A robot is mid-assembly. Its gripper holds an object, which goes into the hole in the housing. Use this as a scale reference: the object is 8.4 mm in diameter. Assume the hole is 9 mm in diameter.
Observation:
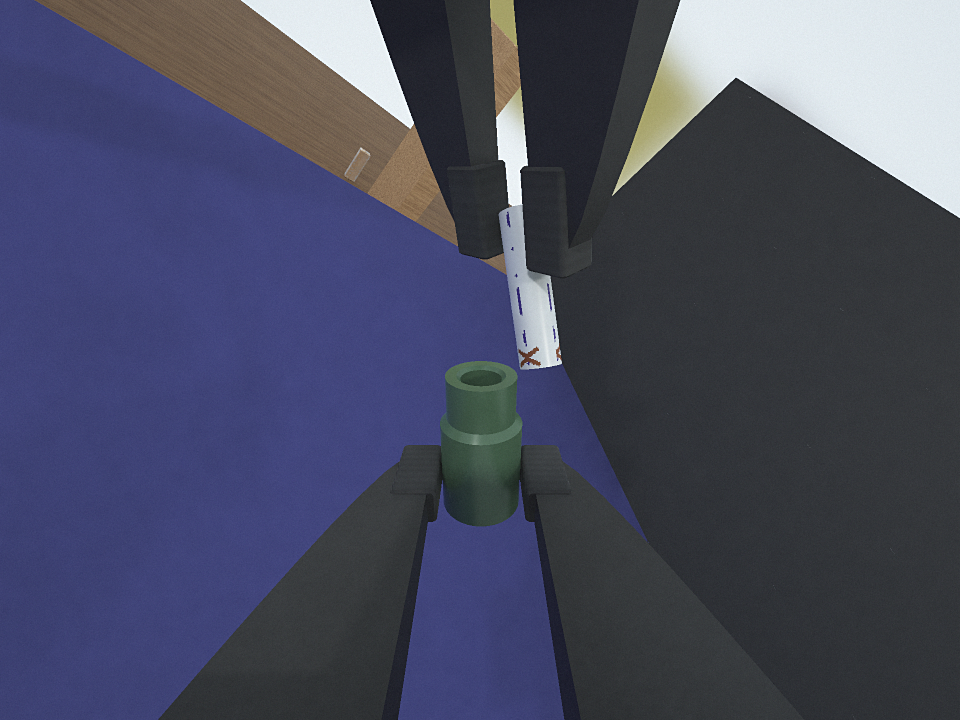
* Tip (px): (540, 366)
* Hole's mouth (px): (481, 375)
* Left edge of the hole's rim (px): (460, 374)
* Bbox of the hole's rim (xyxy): [460, 366, 502, 384]
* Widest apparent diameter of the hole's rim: 42 px
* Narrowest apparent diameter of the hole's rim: 18 px
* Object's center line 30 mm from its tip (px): (520, 215)
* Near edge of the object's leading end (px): (541, 367)
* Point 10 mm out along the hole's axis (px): (481, 330)
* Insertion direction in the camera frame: [0.00, 0.92, 0.40]
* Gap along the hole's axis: 4.0 mm
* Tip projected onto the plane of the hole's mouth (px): (539, 383)
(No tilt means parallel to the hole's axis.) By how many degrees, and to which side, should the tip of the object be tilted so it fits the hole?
9.7° to the left
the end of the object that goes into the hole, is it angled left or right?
right
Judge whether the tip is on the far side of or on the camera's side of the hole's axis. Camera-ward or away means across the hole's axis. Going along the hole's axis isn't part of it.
Camera's side
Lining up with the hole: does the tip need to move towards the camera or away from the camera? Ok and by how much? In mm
Away, 3.3 mm
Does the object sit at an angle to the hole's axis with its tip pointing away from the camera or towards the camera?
Towards
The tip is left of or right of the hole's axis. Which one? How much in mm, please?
Right, 12.3 mm
